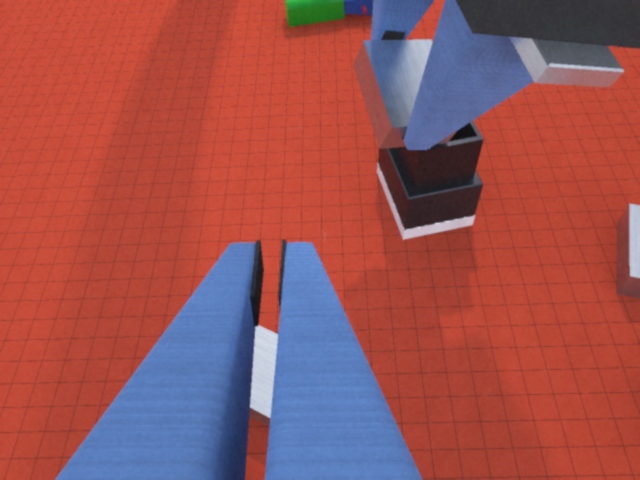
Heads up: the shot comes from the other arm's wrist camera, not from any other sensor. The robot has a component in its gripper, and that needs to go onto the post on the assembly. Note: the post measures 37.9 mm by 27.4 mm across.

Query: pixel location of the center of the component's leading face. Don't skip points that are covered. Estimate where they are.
[399, 104]

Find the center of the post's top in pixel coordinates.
[435, 115]

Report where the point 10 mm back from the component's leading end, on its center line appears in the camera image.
[408, 88]

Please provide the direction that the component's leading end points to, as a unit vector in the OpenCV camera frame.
[-0.23, 0.40, 0.89]

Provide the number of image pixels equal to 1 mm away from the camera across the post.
1.6

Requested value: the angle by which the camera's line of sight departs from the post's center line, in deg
50 degrees

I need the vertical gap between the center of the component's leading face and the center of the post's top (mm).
8.8 mm

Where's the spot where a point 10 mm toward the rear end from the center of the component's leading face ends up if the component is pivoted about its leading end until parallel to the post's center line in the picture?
[400, 84]

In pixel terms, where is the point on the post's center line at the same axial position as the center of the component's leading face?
[438, 98]

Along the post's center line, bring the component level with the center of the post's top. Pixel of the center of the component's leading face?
[397, 120]

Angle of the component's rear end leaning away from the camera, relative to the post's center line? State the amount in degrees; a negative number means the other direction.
-9

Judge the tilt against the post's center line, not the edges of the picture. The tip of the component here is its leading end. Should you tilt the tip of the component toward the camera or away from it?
toward

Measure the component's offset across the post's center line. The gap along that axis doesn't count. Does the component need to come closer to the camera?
No.

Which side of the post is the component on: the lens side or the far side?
the lens side

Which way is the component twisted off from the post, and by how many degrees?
Counterclockwise, 2°

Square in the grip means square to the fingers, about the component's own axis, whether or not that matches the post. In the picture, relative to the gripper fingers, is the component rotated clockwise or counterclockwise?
It's rotated counterclockwise.

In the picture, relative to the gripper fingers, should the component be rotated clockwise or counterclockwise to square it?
It should be rotated clockwise.

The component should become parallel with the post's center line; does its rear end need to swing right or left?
left

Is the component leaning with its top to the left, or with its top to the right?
Top to the right
